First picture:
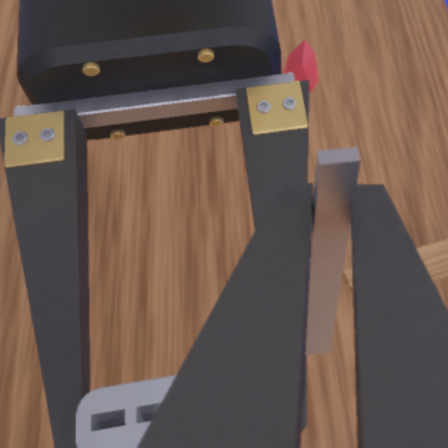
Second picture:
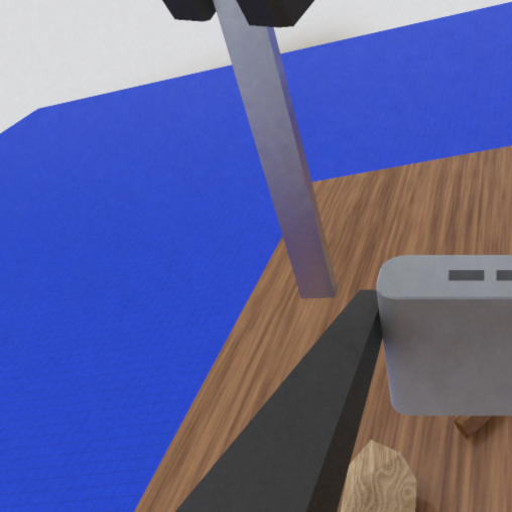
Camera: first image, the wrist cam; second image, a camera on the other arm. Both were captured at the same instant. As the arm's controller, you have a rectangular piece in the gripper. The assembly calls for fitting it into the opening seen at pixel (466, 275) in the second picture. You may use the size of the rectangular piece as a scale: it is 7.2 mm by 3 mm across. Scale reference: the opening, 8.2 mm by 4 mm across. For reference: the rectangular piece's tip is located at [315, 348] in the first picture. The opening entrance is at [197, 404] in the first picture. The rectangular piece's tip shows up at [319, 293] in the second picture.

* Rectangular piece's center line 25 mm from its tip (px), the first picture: [320, 303]
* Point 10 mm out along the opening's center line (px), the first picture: [193, 391]
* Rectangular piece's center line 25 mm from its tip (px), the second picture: [292, 192]
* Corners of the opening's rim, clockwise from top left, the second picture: [448, 270], [484, 270], [484, 280], [447, 280]
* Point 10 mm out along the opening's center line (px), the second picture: [465, 238]
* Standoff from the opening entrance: 1.3 mm
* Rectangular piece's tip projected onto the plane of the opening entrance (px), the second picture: [320, 298]
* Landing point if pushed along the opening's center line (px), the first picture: [315, 350]
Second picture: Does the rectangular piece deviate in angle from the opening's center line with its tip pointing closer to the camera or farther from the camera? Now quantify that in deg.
1° farther
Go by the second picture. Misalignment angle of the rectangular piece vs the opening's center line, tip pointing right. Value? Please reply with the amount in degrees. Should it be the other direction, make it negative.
3
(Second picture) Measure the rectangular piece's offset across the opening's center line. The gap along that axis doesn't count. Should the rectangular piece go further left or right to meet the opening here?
right
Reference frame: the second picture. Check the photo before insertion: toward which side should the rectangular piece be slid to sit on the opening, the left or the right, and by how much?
The right, 32.0 mm
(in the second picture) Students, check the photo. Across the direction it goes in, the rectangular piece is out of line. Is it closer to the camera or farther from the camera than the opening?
Closer
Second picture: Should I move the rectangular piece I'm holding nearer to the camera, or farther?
I should move it farther.
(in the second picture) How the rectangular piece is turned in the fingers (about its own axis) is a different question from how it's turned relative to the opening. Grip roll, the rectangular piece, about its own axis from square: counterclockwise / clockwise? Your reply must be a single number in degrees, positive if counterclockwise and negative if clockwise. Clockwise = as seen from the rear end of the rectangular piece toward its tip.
11
